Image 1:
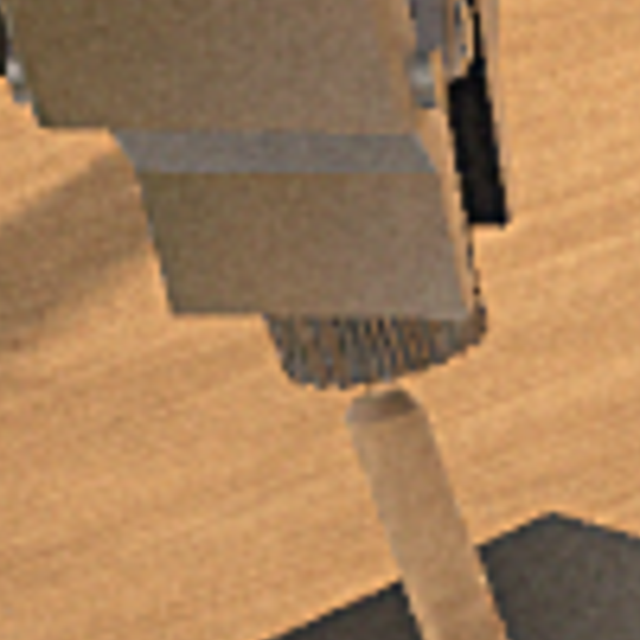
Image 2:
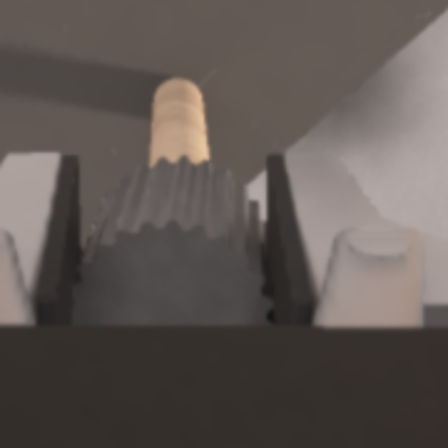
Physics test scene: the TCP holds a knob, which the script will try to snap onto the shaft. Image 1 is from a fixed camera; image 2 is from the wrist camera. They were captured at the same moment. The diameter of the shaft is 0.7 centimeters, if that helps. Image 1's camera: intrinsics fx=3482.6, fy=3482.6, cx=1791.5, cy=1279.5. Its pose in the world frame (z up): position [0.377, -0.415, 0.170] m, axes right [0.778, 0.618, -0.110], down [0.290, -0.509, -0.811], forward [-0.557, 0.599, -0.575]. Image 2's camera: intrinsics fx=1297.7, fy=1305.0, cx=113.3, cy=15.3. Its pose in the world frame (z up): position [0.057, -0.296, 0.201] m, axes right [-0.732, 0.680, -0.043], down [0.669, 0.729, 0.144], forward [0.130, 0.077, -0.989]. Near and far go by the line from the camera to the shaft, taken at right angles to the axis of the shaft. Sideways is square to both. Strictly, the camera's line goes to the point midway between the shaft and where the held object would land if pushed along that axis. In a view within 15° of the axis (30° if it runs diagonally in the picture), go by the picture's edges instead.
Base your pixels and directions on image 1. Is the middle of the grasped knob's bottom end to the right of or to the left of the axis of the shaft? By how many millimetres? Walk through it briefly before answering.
Leading end at (387, 346), shaft at (377, 395)
Gap along the axis ≈ 4.1 mm
Pushed straight on, it lands at (403, 391)
Its miss has a component of 25.7 px to the right
Scale that way ≈ 11.72 px/mm
Offset = 25.7 / 11.72 = 2.2 mm
Answer: 2.2 mm right
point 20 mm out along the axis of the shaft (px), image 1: (298, 172)
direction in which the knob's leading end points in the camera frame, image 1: [0.10, 0.78, 0.62]
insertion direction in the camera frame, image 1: [0.11, 0.81, 0.57]
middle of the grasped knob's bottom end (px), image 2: (180, 241)
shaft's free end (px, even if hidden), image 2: (180, 207)
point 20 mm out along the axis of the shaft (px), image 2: (182, 273)
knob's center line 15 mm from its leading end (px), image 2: (173, 294)
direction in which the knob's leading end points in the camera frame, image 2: [0.10, -0.14, 0.99]
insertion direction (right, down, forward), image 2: [0.04, -0.14, 0.99]
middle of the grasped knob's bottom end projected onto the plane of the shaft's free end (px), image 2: (180, 229)
